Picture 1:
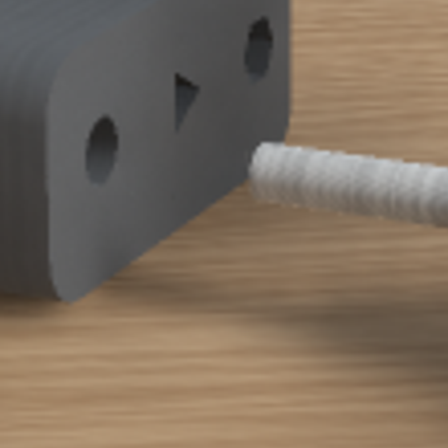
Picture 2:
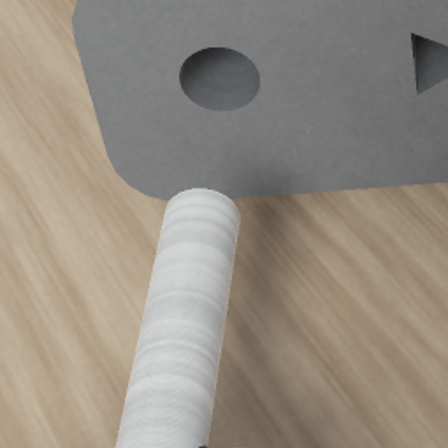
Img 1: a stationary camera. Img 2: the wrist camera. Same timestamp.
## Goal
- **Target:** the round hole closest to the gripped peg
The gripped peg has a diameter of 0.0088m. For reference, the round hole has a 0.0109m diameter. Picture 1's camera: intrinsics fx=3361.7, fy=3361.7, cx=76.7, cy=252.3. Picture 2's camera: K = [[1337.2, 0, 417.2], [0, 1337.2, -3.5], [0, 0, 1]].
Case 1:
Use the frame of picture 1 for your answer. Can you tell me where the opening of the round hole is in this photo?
[101, 151]
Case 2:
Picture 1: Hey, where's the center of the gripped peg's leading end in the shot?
[261, 171]
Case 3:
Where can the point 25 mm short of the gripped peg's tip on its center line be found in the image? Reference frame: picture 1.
[417, 194]
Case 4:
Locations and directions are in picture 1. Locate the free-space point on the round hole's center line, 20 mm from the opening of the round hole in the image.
[220, 167]
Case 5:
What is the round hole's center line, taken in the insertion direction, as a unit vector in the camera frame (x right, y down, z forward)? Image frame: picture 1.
[-0.89, -0.14, 0.44]
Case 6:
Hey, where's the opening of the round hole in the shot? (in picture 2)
[219, 79]
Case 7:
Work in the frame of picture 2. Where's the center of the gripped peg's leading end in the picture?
[202, 216]
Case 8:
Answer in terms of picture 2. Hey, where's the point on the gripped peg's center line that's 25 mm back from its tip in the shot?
[172, 386]
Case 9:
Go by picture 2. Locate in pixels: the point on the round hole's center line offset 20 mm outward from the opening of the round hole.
[202, 179]
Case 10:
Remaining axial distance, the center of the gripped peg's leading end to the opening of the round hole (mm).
26.5 mm
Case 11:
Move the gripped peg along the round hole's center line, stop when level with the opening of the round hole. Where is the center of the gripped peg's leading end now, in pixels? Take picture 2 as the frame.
[225, 79]
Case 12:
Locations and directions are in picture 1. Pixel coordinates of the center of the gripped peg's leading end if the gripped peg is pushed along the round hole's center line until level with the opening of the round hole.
[103, 149]
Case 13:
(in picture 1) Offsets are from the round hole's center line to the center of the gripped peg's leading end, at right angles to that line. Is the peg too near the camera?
No
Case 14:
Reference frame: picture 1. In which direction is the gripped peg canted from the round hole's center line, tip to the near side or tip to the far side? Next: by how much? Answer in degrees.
Far side, 0.4°
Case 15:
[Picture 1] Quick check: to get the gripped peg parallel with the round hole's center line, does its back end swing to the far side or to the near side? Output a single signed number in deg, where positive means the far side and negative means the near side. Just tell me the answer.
0.4
